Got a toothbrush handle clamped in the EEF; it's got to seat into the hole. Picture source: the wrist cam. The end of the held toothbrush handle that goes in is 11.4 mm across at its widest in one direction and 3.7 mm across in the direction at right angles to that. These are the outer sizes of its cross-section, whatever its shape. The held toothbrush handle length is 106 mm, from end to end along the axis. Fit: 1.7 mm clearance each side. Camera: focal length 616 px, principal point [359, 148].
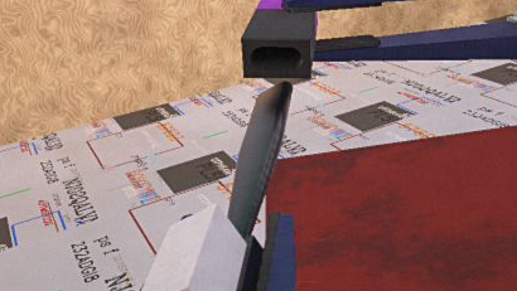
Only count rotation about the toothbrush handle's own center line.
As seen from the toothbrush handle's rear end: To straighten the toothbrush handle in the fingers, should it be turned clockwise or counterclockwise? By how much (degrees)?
28° clockwise
